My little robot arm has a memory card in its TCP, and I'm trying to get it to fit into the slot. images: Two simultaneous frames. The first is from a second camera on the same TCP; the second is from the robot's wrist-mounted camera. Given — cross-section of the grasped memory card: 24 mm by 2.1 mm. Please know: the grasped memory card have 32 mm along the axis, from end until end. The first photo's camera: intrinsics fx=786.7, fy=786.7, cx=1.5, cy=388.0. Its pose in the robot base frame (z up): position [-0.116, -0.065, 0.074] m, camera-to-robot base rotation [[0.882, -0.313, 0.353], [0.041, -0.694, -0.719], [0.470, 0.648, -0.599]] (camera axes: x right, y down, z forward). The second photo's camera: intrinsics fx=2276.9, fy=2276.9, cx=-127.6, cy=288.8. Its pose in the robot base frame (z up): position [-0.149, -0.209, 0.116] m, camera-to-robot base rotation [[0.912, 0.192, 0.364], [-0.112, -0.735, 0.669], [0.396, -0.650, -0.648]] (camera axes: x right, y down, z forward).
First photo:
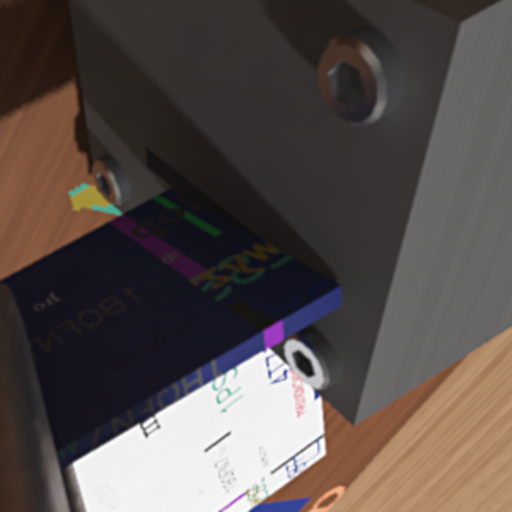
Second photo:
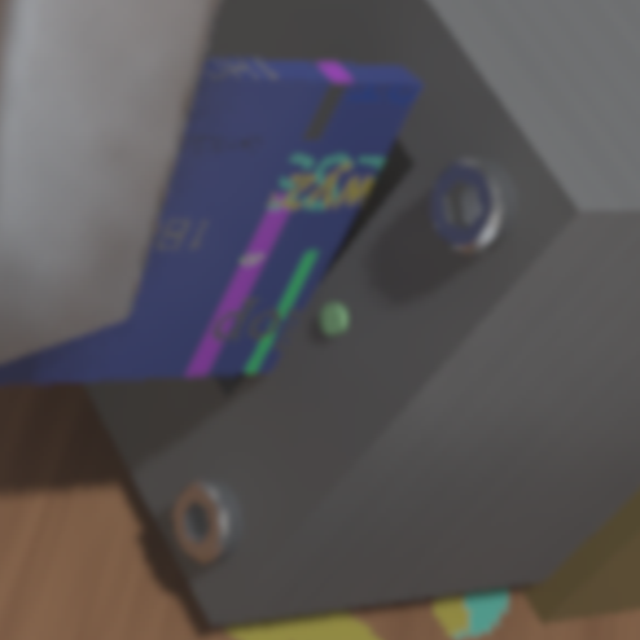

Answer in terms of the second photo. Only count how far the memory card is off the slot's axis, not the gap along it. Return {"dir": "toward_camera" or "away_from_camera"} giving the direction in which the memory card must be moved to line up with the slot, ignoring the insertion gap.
{"dir": "away_from_camera"}
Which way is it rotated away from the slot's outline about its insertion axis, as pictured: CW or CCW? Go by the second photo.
CCW
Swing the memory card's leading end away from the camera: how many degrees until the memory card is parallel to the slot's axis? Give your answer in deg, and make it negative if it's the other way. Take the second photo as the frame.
1
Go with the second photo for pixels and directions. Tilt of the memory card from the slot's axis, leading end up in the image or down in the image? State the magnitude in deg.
0 deg
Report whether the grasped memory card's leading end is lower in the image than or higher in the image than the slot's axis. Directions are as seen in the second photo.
Higher
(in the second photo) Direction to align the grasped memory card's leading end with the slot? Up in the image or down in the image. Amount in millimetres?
3 mm down
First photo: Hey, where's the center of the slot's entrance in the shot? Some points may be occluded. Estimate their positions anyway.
(219, 216)
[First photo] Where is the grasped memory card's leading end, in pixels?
(248, 238)
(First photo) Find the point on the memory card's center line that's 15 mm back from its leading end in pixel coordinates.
(113, 314)
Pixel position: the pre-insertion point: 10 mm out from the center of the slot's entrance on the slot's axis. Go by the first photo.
(133, 264)
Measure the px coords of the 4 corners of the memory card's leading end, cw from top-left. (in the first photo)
(172, 186), (343, 284), (343, 304), (175, 204)
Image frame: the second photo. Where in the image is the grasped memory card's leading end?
(337, 225)
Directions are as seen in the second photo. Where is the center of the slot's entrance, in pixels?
(307, 272)
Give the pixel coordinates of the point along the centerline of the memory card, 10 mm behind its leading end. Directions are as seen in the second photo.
(223, 225)
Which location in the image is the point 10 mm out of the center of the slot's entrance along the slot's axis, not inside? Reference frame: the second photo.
(195, 275)
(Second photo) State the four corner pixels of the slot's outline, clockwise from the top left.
(395, 133), (415, 164), (227, 399), (210, 369)
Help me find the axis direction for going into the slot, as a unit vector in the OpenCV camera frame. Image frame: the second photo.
[0.84, -0.02, 0.54]
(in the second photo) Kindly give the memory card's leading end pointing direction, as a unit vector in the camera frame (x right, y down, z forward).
[0.85, -0.02, 0.53]
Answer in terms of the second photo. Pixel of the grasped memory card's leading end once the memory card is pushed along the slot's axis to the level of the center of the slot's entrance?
(339, 225)
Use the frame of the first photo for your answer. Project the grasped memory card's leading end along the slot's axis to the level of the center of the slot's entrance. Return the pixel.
(249, 238)
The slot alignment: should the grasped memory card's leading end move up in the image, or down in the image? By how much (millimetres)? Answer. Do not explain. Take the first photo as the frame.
3 mm up
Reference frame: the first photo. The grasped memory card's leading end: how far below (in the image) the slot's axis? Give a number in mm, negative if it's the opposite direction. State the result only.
3
